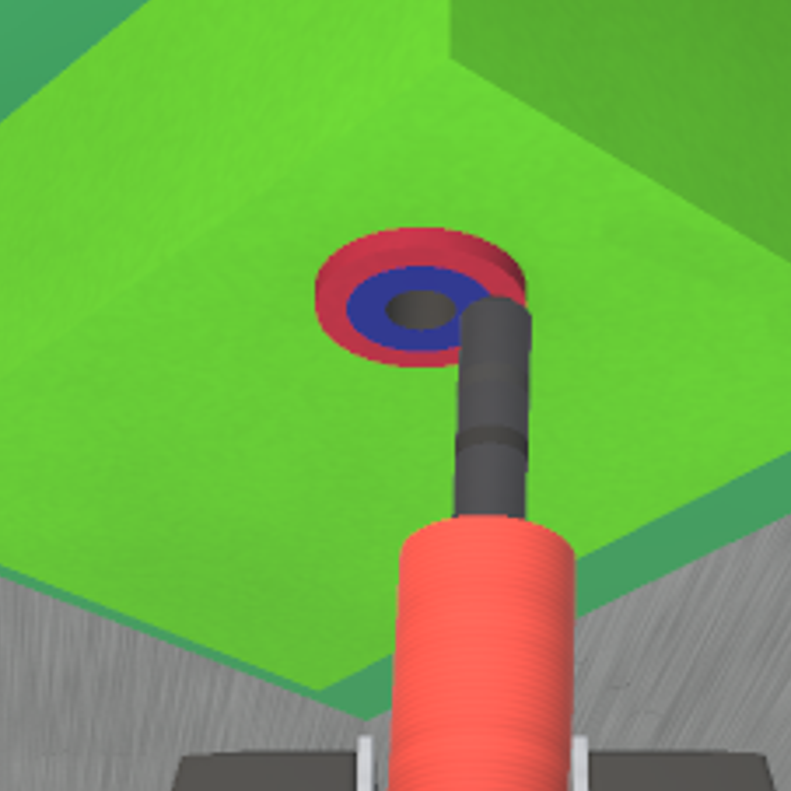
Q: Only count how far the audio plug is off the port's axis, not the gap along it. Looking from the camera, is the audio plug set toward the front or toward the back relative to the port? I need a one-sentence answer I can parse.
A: It is set toward the front.
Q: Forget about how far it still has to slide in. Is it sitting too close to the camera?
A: Yes
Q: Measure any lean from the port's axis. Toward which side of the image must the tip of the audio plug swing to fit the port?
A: Left
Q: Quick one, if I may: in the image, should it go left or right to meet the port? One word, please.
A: left
